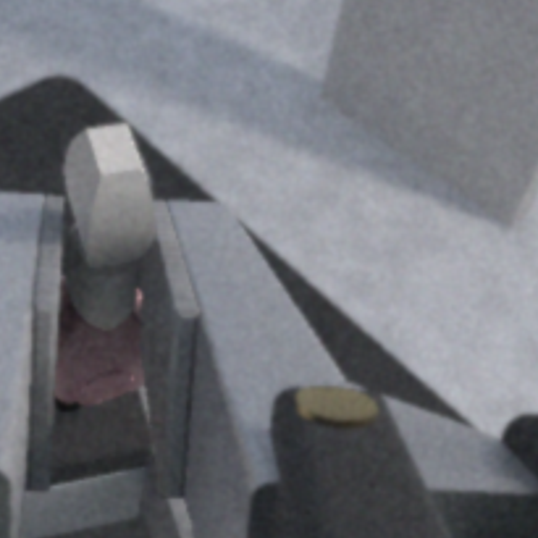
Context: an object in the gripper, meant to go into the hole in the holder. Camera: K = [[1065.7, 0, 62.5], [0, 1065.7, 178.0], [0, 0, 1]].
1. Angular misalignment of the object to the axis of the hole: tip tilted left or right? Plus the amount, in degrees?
0°
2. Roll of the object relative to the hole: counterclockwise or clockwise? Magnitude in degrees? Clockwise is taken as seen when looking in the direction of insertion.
0°
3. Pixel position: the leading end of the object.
[88, 389]
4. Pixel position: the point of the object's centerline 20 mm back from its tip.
[97, 305]
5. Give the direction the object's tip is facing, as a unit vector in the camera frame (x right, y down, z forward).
[-0.03, 0.63, 0.78]
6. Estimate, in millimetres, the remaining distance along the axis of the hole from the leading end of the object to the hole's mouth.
2 mm
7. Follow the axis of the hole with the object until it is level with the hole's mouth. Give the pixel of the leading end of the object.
[88, 396]
